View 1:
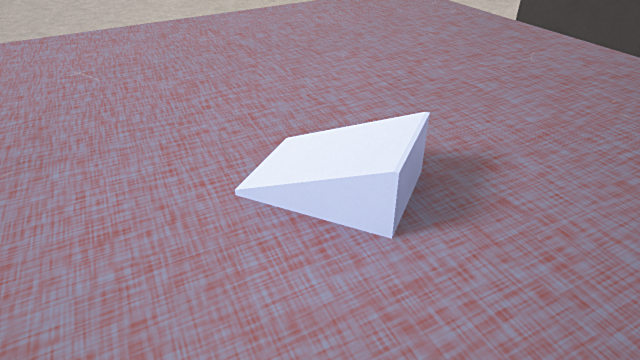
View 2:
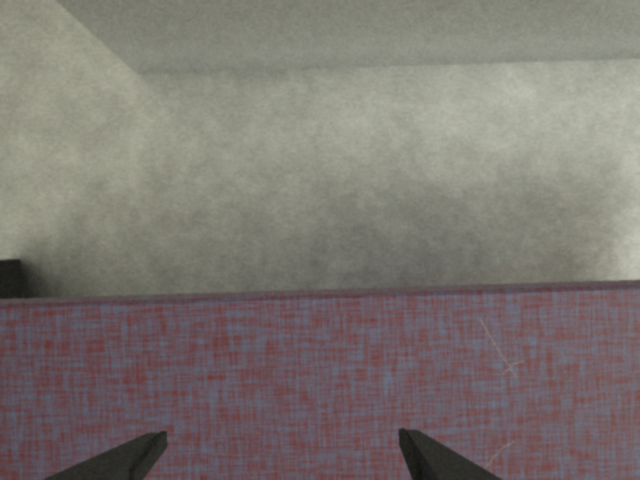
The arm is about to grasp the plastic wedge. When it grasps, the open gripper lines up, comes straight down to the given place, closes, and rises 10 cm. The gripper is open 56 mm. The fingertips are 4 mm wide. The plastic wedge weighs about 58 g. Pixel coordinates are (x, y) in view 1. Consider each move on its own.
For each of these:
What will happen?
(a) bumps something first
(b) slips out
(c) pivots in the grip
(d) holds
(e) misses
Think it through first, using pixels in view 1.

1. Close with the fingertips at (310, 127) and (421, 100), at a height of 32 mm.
Way in: clear.
Between the pads: nothing. They close 5 mm short of it.
Answer: e

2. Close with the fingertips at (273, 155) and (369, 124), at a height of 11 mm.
Way in: clear.
The fingers overlap it by 5 mm from their tips.
They meet a corner or a slope.
That's too steep for friction to hold.
Answer: b
